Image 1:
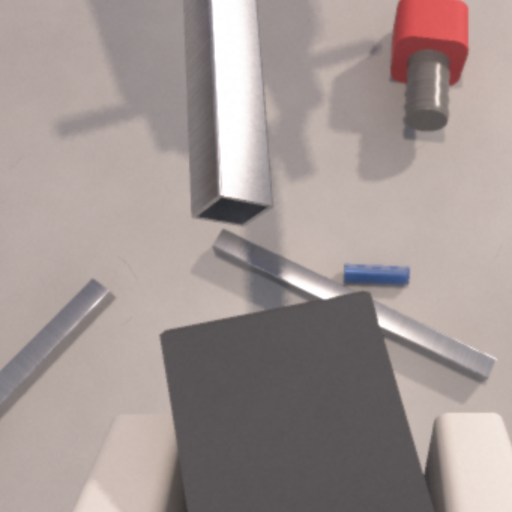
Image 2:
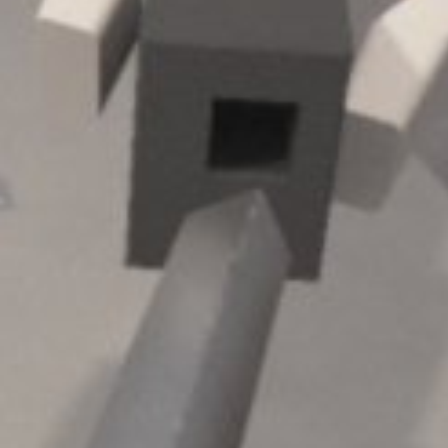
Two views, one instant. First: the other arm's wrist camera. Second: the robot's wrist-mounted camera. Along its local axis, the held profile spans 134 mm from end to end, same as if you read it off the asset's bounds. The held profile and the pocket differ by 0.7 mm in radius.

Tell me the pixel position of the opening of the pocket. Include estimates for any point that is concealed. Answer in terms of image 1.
(251, 340)
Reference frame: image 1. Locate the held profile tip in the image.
(232, 211)
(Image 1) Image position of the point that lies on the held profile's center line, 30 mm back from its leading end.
(223, 54)
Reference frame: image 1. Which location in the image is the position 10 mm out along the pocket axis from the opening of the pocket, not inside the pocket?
(238, 278)
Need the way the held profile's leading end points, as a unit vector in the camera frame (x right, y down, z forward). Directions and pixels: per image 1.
[0.12, 0.95, -0.29]
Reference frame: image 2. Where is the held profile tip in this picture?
(238, 238)
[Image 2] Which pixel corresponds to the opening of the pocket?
(252, 140)
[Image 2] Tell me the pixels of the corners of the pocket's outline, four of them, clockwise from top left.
(212, 96), (301, 103), (290, 183), (204, 177)
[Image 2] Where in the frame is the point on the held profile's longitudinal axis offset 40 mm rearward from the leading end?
(183, 397)
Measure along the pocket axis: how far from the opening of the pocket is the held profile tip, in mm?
22.6 mm
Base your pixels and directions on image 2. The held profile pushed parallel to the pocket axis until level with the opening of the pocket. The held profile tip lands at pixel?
(239, 154)
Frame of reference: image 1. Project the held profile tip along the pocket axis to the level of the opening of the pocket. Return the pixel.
(261, 343)
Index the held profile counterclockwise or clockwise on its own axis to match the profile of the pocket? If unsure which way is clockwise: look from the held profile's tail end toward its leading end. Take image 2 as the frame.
clockwise
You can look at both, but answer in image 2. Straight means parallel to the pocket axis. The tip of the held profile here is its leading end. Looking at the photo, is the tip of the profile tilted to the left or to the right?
To the right.
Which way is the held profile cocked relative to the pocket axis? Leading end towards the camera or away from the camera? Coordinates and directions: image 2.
away
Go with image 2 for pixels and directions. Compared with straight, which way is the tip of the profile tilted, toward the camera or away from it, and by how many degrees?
Away from the camera, 6°
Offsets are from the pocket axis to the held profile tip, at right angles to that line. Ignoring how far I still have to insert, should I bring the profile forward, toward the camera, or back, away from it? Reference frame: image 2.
I should bring it forward.
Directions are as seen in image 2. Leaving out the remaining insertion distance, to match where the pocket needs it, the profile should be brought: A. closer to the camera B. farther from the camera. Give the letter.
A
